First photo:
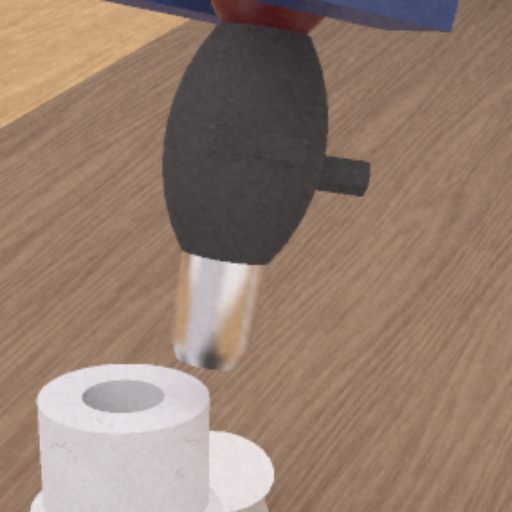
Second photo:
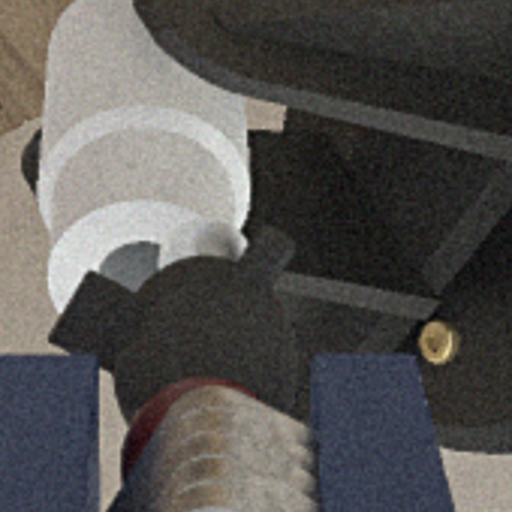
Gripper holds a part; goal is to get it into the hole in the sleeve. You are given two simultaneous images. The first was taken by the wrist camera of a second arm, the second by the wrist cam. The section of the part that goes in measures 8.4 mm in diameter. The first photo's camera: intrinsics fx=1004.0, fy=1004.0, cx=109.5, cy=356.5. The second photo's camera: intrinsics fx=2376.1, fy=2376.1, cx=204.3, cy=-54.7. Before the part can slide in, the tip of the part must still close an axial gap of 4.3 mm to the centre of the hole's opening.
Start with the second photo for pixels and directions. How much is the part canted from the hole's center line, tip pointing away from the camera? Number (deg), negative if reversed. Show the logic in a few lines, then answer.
If it were straight, the part would be seen about 37° from end-on
It's seen about 25° from end-on
Its back end leans 37 - 25 = 12° nearer to the camera, so its tip points further from the camera
So: 12
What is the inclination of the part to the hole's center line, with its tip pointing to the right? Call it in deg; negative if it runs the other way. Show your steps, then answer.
Tip at (205, 249)
30 mm back along its center line: (205, 414)
If it were straight, that would be at (211, 480)
The difference has a component of 6.1 px to the left
At about 12.66 px/mm, that's 6.1 / 12.66 = 0.5 mm
Its back end leans asin(0.5 / 30) = 1° that way, so its tip points to the right
So: 1
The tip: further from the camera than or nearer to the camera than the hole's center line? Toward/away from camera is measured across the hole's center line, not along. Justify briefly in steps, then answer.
The second photo: tip at (205, 249), hole at (143, 278)
The first photo: tip at (206, 361), hole at (123, 395)
Let g be the gap along the axis, d the offset away from the second photo's camera, and s the offset to the right in the second photo
s ≈ 5.7 mm
In the second photo it looks -2.6 mm out along the axis: 0.61 g + 0.79 d - 0.02 s = -2.6
In the first photo it looks 3.3 mm out along the axis: 0.92 g - 0.2 d - 0.35 s = 3.3
Solving: g = 4.3 mm, d = -6.5 mm
So: nearer
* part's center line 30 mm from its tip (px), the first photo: (260, 52)
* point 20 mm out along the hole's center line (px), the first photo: (118, 205)
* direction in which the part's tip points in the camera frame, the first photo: [-0.14, 0.96, 0.25]
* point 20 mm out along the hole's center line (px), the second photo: (141, 422)
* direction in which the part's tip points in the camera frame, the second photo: [0.00, -0.31, 0.95]
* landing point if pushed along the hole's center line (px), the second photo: (204, 221)
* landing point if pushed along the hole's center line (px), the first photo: (206, 400)
